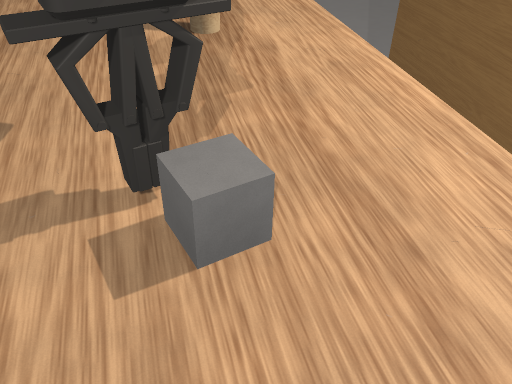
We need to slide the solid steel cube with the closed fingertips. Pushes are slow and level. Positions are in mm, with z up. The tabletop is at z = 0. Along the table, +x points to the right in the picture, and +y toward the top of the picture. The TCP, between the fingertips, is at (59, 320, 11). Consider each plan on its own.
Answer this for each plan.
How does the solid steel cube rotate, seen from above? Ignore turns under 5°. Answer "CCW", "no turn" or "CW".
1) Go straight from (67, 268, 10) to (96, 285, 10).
no turn
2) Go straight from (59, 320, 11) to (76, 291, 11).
CCW
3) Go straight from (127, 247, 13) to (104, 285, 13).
no turn
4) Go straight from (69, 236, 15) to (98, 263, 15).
CCW
